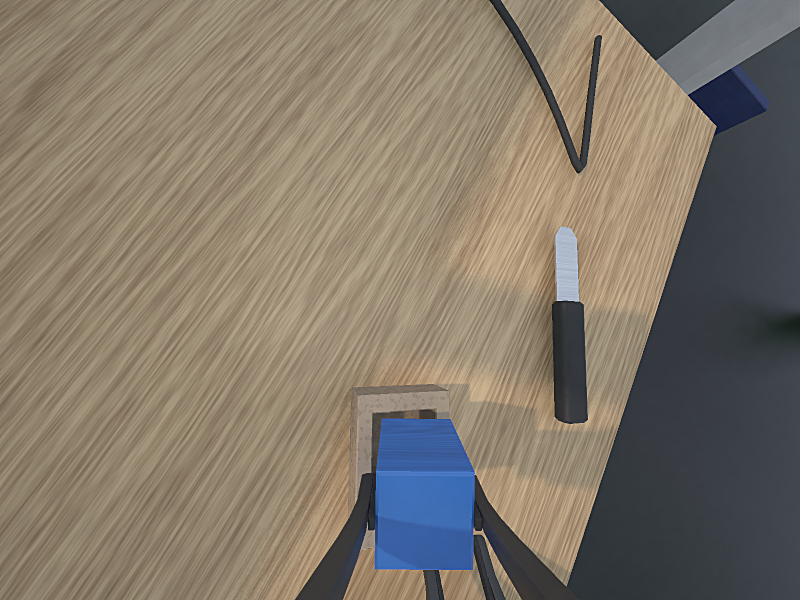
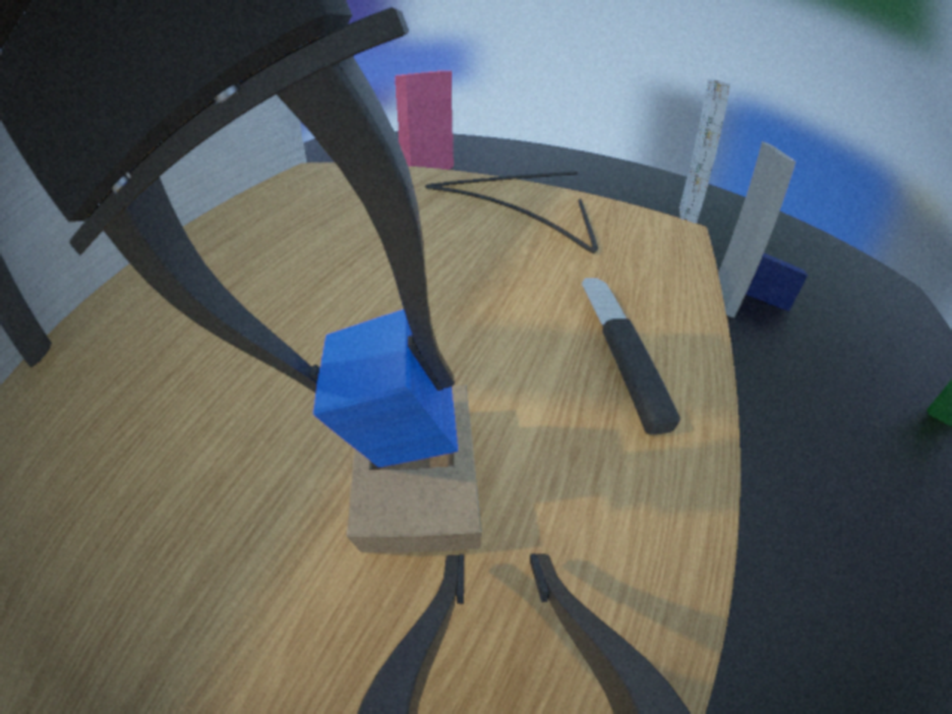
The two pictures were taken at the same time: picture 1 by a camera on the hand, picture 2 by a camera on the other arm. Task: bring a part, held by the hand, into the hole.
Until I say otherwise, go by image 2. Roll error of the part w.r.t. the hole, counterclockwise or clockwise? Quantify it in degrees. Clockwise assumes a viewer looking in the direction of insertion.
1 degree counterclockwise
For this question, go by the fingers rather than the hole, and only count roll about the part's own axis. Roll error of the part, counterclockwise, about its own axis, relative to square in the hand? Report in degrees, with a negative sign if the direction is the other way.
0
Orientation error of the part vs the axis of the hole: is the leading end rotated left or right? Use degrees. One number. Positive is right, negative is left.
17
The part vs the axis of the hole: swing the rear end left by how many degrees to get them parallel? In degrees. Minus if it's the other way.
-17
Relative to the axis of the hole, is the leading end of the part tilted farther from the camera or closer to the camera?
farther
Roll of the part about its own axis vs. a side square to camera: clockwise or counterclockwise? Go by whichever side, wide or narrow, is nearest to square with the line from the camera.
clockwise
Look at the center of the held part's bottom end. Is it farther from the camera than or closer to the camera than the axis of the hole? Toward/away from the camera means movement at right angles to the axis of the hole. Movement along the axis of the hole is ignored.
closer
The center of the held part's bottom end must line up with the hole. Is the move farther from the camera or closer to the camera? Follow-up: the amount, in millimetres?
1.2 mm farther
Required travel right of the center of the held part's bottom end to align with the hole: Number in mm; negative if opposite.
-2.8
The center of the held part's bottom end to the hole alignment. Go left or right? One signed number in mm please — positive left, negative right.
2.8
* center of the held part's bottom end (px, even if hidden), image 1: [415, 451]
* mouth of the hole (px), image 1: [405, 445]
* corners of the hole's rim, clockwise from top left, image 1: [373, 413], [435, 409], [435, 476], [371, 485]
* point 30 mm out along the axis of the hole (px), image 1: [427, 470]
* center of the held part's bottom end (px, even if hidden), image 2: [416, 423]
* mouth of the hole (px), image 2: [412, 432]
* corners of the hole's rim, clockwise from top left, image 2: [376, 403], [449, 399], [454, 465], [370, 469]
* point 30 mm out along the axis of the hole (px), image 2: [402, 389]
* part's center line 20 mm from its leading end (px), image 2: [396, 400]
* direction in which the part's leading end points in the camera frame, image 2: [0.27, 0.58, 0.77]
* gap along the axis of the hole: 7.7 mm
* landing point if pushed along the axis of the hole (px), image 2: [418, 433]
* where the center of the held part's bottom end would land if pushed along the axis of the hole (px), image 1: [410, 446]
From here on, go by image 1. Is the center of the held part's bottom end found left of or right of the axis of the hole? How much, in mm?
3.0 mm right
